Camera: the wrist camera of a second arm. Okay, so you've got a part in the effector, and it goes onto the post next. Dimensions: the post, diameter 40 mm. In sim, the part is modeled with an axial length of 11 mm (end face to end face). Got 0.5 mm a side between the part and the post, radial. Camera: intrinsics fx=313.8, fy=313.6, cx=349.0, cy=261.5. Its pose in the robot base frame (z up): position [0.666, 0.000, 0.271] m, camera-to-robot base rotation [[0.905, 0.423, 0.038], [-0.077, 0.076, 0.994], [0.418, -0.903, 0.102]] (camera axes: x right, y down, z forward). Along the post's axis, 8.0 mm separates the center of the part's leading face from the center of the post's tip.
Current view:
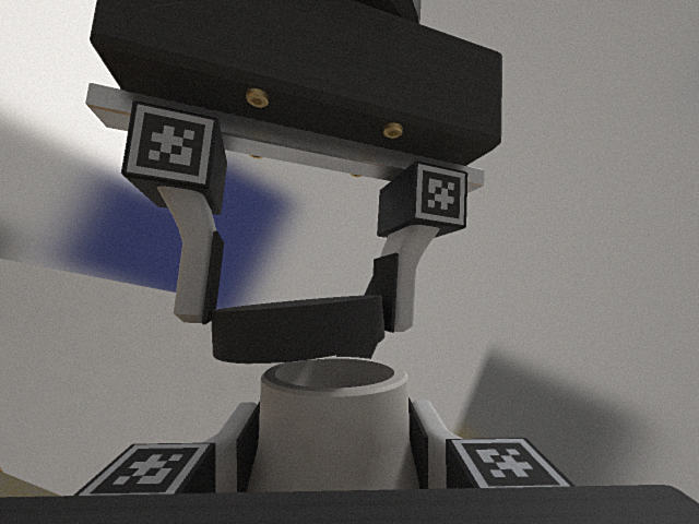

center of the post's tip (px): [335, 370]
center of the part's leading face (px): [302, 342]
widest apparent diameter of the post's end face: 141 px
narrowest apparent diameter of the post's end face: 35 px
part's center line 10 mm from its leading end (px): [300, 306]
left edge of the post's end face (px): [265, 371]
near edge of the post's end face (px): [339, 391]
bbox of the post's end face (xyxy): [264, 356, 404, 391]
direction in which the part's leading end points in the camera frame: [0.08, 0.99, -0.08]
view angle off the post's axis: 77°
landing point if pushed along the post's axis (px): [302, 372]
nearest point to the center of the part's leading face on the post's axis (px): [335, 341]
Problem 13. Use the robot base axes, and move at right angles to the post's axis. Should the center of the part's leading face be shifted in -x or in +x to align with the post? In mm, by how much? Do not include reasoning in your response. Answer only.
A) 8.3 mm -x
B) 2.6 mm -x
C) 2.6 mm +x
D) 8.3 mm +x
D
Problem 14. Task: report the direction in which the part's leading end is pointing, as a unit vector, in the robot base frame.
[0.49, -0.01, -0.87]
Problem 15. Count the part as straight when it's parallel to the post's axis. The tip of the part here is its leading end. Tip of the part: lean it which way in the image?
Left
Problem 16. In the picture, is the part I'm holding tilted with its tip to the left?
No
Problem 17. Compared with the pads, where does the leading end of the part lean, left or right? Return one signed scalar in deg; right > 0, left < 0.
9
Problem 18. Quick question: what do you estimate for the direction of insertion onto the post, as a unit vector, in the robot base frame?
[0.41, -0.03, -0.91]
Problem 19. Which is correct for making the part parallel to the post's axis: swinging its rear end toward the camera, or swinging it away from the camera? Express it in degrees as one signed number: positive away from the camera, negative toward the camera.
1
